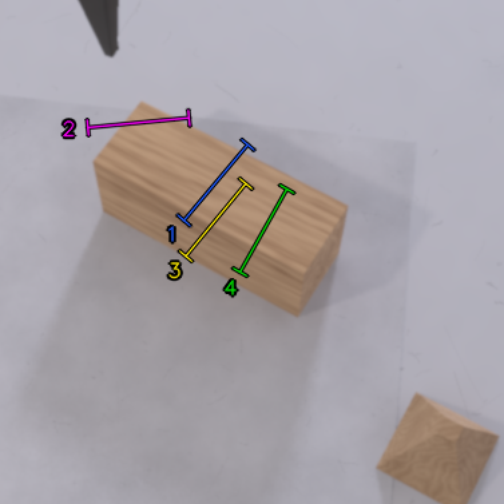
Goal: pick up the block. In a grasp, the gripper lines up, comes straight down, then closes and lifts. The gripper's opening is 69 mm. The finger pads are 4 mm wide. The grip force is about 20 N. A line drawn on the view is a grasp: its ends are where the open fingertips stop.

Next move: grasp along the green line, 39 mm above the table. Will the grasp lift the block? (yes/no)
yes
